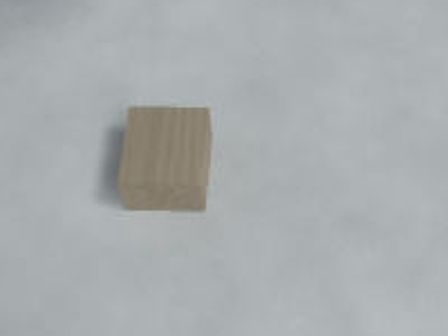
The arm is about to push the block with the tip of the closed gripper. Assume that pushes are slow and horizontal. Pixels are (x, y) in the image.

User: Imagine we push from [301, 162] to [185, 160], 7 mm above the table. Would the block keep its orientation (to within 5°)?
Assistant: Yes
